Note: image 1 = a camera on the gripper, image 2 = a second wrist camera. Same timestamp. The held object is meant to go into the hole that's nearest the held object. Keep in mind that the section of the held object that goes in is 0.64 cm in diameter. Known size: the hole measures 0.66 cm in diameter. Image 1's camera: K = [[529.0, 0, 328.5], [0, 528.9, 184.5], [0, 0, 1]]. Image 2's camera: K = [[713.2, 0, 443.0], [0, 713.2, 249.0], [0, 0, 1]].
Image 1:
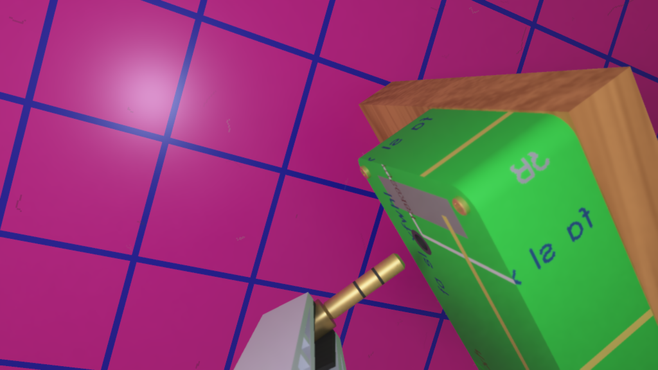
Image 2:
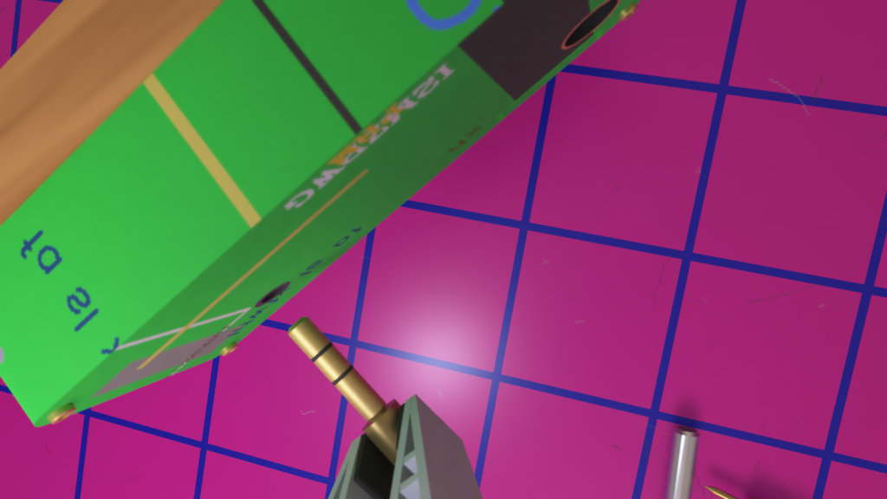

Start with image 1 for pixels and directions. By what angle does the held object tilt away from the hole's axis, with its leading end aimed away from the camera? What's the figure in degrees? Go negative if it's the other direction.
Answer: -8
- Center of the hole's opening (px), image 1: [421, 242]
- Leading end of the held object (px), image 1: [401, 259]
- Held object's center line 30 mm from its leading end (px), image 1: [327, 312]
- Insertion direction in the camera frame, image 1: [0.81, -0.56, 0.18]
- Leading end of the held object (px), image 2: [295, 322]
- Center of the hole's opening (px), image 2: [272, 294]
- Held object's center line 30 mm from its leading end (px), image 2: [378, 414]
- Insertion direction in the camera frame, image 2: [-0.61, -0.79, 0.09]
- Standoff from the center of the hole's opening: 9.0 mm
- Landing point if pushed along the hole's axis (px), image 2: [273, 293]
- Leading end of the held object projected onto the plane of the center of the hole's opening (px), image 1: [422, 243]
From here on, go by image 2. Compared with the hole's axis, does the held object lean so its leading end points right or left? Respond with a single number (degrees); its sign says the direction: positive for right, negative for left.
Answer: -6
